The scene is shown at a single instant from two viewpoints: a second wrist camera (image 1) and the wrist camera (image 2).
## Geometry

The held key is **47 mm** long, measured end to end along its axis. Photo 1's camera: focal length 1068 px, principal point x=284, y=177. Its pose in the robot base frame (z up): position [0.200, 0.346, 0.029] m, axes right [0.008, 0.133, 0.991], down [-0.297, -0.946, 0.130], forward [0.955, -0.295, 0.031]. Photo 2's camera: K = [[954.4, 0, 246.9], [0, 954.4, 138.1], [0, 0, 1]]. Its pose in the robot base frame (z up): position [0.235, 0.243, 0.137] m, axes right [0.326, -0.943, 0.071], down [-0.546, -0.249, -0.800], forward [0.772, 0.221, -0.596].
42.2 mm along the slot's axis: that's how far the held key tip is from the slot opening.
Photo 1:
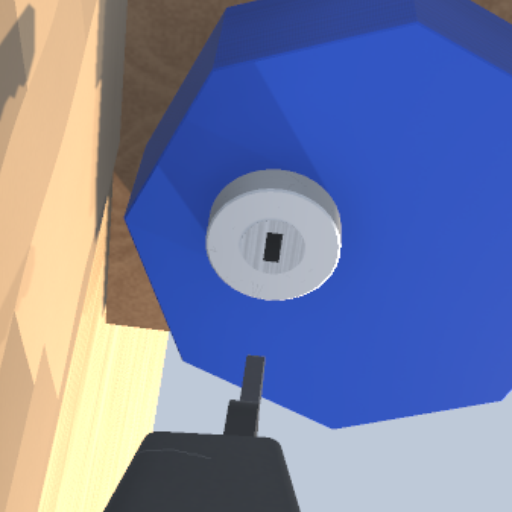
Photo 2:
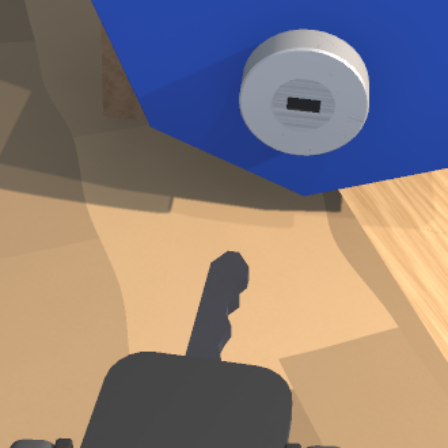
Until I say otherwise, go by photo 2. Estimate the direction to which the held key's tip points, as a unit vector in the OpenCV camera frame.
[0.17, -0.60, 0.78]

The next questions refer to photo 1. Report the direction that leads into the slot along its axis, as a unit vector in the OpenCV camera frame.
[0.04, -0.51, 0.86]

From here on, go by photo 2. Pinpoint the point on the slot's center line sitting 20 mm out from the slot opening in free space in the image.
x=298, y=169

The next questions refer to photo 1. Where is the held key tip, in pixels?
x=256, y=360

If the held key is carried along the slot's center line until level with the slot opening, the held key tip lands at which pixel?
x=271, y=205

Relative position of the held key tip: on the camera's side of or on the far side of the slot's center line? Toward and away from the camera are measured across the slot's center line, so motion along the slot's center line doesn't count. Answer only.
camera's side

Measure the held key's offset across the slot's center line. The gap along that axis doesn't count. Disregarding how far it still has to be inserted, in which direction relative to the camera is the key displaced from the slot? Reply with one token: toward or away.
toward

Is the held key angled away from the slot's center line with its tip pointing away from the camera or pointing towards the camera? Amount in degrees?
away, 4°

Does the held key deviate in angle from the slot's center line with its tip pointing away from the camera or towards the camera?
away

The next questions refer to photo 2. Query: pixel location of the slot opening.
x=303, y=104

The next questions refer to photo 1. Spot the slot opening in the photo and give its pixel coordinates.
x=272, y=247

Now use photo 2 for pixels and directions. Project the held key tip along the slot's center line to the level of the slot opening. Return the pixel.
x=255, y=105

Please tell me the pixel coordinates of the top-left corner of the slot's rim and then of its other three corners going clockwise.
x=287, y=96, x=321, y=100, x=319, y=113, x=286, y=109

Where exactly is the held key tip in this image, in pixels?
x=233, y=257

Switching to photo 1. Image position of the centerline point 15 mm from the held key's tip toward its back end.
x=246, y=428

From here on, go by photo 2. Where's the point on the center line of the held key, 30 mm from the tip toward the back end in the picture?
x=193, y=415

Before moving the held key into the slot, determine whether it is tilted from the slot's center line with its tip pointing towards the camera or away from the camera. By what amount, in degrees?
towards, 2°

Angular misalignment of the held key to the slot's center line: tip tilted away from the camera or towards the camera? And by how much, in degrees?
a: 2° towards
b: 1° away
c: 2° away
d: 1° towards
a
